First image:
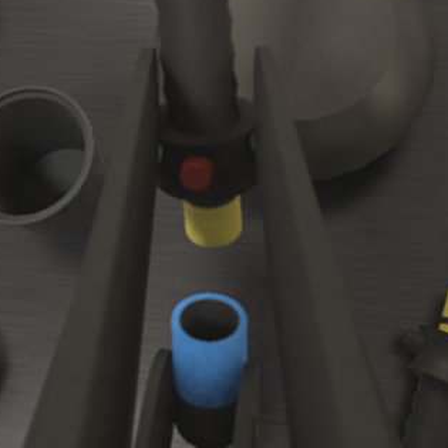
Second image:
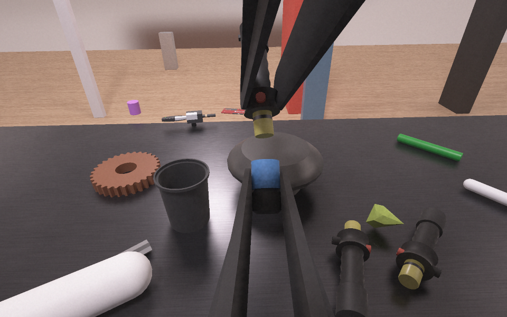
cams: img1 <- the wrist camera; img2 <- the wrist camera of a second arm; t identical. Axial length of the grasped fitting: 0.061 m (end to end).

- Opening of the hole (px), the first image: (209, 319)
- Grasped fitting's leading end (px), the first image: (214, 230)
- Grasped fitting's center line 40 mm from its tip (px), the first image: (193, 13)
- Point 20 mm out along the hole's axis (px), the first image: (207, 220)
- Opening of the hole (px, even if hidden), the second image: (265, 161)
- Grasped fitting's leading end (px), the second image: (264, 135)
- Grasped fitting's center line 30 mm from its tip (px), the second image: (258, 80)
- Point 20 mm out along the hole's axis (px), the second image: (263, 120)
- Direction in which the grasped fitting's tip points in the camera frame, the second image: [0.10, 0.98, -0.18]
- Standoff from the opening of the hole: 14.1 mm
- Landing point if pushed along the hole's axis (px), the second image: (265, 163)
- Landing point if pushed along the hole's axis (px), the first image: (214, 296)
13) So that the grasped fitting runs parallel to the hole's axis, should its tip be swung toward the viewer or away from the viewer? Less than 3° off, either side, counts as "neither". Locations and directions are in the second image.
neither
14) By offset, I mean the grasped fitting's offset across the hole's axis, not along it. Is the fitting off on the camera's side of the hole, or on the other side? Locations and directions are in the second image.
the other side
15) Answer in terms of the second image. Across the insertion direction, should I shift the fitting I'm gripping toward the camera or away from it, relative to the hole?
I should shift it toward the camera.
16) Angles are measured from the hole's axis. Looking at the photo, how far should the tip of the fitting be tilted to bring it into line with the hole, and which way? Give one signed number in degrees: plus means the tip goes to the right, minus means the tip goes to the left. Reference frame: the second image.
-4°
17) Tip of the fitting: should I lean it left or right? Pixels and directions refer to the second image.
Left.
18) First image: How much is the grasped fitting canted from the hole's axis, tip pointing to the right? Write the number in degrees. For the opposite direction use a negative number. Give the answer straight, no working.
+4
